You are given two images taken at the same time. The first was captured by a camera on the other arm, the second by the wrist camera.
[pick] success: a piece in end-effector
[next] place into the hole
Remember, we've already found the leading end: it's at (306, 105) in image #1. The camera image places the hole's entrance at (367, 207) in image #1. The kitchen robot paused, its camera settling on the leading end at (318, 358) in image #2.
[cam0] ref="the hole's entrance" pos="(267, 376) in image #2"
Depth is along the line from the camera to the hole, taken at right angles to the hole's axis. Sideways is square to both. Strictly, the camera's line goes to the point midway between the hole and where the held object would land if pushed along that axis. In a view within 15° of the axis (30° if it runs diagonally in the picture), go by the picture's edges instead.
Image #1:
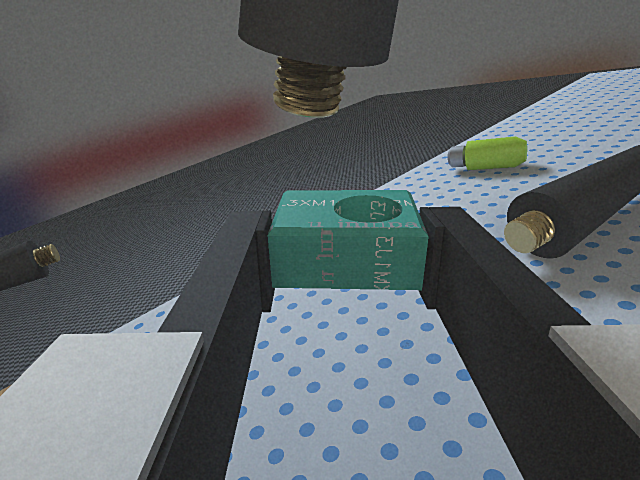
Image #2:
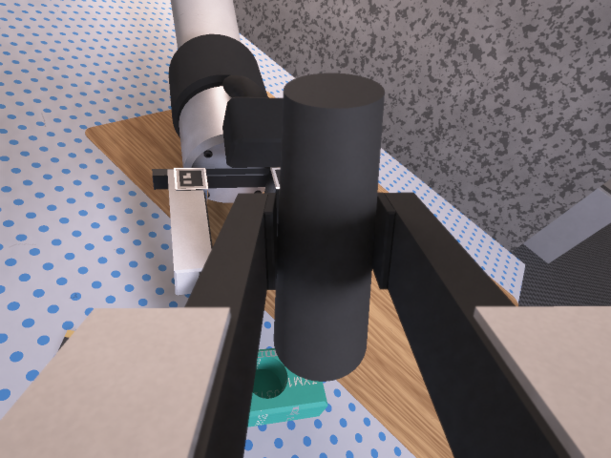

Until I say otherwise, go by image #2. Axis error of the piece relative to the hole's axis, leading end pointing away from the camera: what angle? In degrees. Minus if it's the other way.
-2

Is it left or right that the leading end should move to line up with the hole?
left

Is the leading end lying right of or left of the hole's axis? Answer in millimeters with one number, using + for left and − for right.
-14.5

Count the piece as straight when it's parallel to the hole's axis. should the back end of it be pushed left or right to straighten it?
right

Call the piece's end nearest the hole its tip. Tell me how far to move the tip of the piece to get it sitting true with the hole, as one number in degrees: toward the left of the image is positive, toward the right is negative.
14°
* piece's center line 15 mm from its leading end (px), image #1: (315, 34)
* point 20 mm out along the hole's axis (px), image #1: (371, 126)
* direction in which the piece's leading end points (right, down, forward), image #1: [-0.14, 0.77, 0.62]
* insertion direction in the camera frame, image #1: [0.03, 0.88, 0.47]
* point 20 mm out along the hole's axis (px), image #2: (275, 356)
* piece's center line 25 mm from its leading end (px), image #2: (321, 316)
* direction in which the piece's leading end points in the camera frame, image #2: [0.01, 0.77, 0.64]
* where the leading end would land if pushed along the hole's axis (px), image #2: (304, 382)
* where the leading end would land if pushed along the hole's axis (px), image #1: (309, 201)
